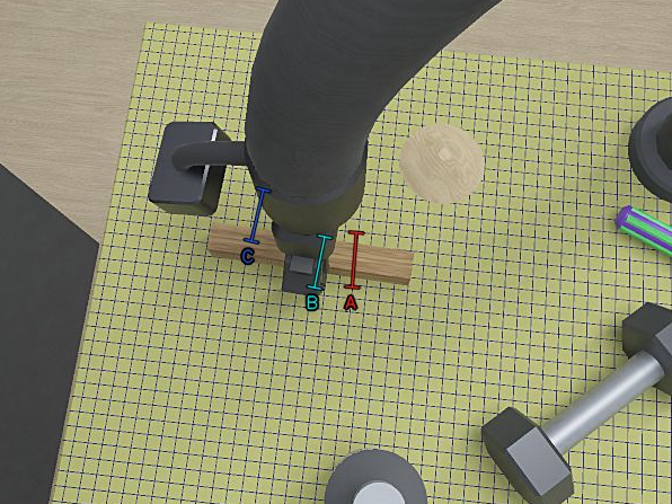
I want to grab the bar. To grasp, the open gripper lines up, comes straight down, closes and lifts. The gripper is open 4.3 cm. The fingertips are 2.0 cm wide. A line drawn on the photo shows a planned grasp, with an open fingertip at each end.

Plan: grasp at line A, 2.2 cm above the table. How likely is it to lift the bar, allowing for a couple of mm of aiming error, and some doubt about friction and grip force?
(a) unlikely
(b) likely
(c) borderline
b
